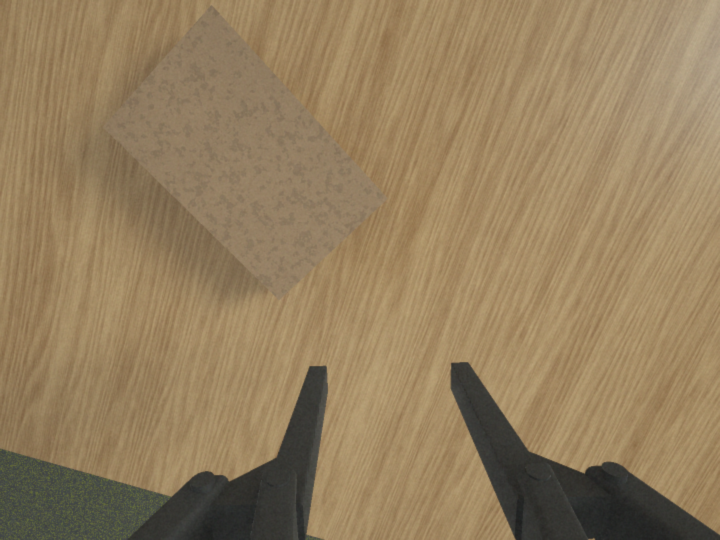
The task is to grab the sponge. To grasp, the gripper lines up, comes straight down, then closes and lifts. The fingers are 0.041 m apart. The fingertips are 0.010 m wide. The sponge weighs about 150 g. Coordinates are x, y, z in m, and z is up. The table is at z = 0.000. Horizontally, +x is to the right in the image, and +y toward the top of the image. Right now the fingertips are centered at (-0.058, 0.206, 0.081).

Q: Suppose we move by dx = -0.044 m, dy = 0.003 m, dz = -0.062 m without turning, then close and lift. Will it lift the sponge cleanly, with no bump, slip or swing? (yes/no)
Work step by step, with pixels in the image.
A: Open fingertips: (243, 311) and (330, 309)
Their height above the table: 0.019 m
Way in: clear.
Between the pads: nothing. They close 0.003 m to the side of it.
Answer: no
